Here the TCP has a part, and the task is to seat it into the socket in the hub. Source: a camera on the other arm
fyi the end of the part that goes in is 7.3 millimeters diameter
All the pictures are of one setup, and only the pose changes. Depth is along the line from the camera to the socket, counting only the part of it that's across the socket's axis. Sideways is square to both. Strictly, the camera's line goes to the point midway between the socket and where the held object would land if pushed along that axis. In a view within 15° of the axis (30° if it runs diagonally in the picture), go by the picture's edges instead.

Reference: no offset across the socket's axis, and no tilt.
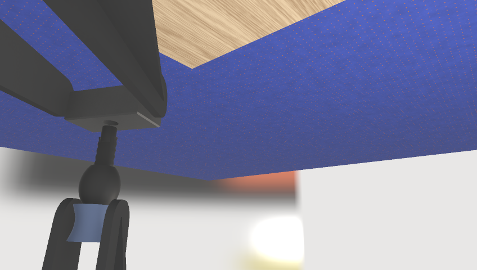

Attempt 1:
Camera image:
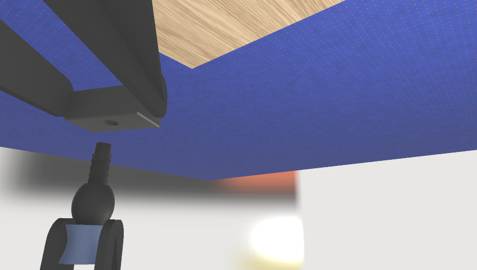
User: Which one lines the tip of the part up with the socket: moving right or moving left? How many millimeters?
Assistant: Right, 1.5 mm
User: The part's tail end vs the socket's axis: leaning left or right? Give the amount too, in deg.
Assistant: 0°
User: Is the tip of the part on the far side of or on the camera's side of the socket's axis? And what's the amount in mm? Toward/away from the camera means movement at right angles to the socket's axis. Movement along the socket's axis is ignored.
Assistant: Far side, 0.8 mm

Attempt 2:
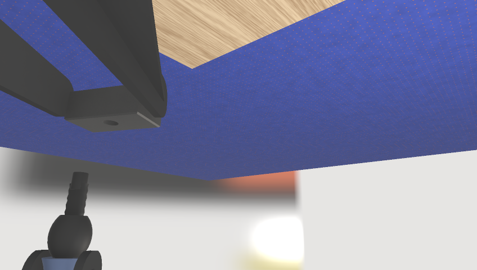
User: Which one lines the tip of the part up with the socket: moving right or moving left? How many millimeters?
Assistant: Right, 9.6 mm
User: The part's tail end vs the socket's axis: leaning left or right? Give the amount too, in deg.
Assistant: Right, 1°
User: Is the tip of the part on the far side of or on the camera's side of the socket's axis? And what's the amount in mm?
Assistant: Far side, 8.6 mm
